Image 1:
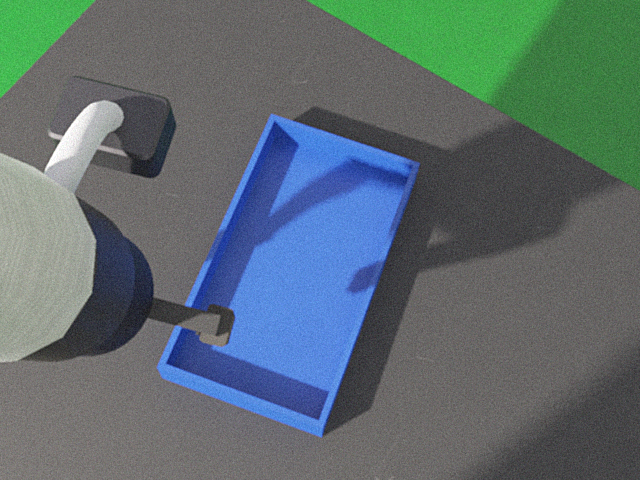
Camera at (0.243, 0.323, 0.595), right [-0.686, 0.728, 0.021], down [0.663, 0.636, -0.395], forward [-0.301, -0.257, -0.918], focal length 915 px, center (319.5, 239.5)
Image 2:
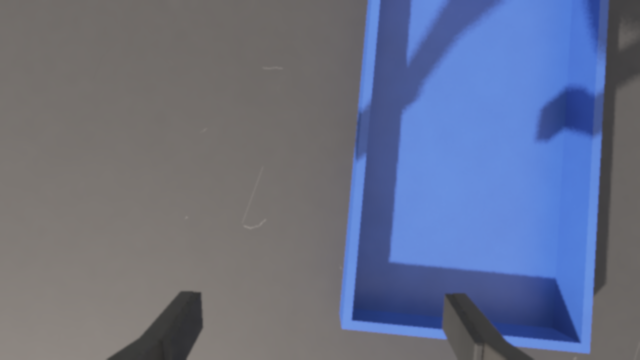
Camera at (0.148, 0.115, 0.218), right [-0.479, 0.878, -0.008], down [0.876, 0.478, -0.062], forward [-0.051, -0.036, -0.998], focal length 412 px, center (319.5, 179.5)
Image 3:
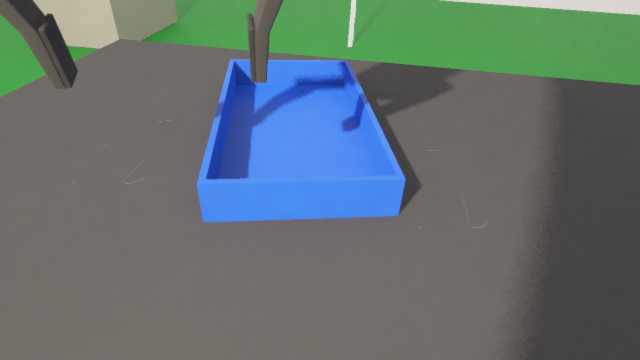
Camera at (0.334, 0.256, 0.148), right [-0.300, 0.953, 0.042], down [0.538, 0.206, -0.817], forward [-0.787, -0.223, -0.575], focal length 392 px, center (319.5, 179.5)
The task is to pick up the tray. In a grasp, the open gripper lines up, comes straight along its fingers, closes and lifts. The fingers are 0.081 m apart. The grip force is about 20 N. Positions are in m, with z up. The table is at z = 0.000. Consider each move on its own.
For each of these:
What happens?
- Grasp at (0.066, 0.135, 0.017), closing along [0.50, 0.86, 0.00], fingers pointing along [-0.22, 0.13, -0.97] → A finger hits the tray on the way in.
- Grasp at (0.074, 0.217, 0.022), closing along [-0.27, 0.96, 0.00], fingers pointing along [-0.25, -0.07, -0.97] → It's held firmly, and lifts cleanly.
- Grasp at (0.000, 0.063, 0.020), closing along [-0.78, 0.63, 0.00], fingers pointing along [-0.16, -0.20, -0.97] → The fingers miss it, and close on air.
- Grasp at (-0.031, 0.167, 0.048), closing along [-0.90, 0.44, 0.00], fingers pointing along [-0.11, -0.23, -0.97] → The fingers miss it, and close on air.
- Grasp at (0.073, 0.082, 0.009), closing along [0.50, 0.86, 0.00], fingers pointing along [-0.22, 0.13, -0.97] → A finger hits the tray on the way in.
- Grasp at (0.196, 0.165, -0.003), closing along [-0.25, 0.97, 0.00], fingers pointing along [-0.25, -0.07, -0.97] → A finger hits the table on the way in.
